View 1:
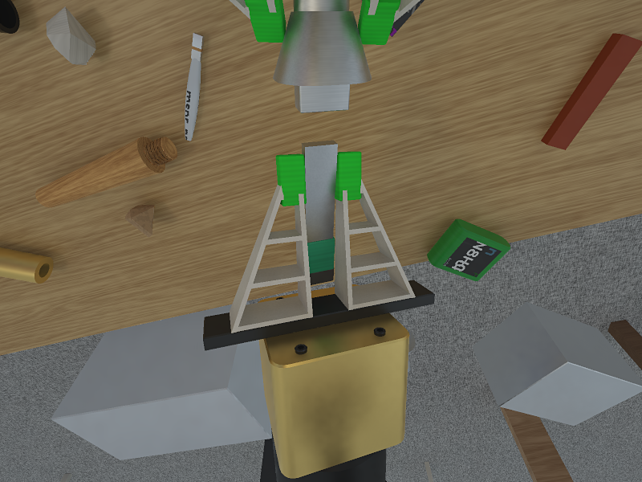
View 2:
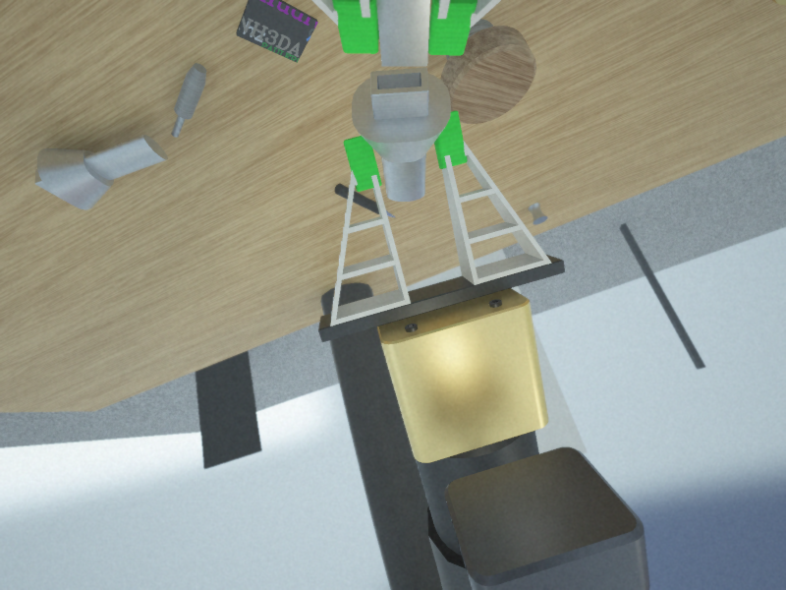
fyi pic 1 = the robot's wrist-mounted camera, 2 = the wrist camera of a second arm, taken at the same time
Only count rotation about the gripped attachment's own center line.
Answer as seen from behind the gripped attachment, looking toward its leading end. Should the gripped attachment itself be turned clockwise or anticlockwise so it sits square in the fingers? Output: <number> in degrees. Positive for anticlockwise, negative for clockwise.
-15

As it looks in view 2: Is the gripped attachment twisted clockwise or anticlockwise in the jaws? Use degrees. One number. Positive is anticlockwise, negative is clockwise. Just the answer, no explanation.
-15

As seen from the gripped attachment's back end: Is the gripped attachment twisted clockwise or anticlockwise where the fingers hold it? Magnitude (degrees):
15° anticlockwise
